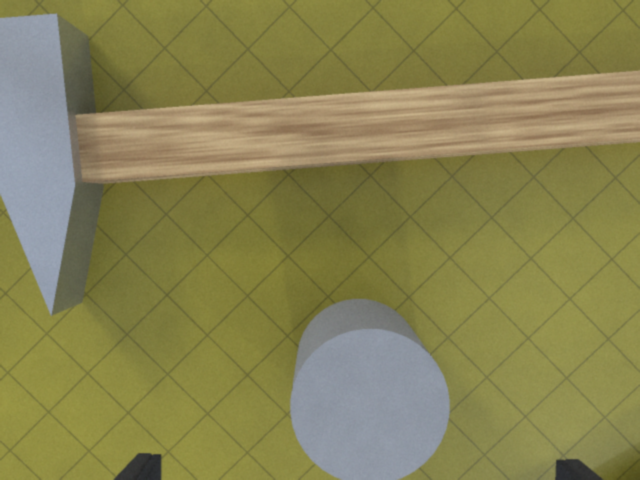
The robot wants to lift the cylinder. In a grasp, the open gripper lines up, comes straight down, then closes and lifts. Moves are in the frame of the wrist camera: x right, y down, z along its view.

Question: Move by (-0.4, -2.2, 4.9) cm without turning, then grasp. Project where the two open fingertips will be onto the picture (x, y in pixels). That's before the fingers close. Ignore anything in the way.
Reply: (192, 343) and (480, 347)

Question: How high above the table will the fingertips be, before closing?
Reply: 1.3 cm

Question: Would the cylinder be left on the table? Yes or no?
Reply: No

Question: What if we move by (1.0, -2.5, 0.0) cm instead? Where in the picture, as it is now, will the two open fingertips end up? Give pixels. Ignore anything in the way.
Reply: (206, 369) and (598, 374)
